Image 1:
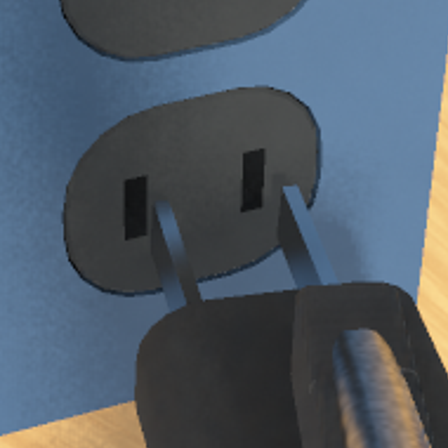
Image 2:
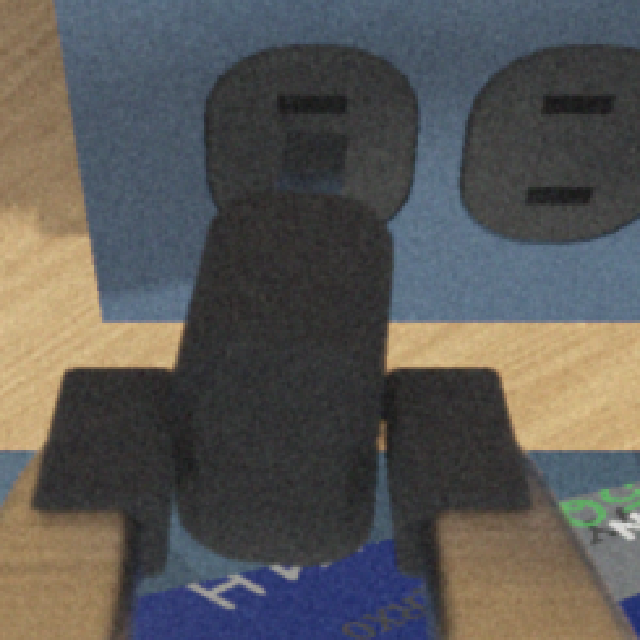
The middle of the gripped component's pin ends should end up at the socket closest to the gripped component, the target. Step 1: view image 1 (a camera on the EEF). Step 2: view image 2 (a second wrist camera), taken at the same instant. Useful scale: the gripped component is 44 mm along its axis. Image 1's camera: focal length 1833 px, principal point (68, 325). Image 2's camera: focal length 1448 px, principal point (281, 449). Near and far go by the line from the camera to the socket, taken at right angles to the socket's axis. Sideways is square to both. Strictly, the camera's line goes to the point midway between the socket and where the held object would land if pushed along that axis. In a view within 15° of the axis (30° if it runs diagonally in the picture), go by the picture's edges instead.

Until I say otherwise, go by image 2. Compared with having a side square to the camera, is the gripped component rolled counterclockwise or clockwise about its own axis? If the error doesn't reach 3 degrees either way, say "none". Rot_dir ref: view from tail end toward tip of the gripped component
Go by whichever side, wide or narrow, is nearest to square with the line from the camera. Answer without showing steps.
Counterclockwise
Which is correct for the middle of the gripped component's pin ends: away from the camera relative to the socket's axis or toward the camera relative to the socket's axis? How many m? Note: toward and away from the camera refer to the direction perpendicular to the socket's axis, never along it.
0.0006 m away
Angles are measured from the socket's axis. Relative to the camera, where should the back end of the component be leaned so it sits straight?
Away from the camera
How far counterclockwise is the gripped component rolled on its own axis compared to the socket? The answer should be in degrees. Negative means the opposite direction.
0
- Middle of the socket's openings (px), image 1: (194, 194)
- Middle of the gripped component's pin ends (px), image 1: (222, 215)
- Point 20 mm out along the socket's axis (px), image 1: (283, 308)
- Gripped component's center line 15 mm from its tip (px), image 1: (261, 321)
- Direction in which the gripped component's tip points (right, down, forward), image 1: [-0.18, -0.68, 0.71]
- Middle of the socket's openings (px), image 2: (310, 151)
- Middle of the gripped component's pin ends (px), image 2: (317, 189)
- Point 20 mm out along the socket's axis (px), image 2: (313, 290)
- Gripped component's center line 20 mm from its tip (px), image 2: (299, 305)
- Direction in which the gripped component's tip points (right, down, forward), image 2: [0.10, -0.68, 0.73]
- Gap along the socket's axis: 0.0052 m
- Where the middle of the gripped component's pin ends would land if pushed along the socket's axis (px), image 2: (316, 155)
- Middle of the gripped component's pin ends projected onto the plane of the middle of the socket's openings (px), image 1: (200, 187)
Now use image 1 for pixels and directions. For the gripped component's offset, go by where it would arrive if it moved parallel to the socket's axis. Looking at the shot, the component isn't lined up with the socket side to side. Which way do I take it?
Left
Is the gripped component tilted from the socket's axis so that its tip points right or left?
Right
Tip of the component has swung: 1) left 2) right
2
